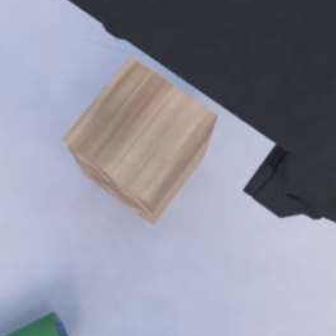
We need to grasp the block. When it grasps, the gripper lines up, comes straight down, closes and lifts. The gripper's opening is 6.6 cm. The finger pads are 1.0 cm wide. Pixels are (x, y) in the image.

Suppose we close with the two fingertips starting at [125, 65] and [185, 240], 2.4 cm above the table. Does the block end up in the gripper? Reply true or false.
true
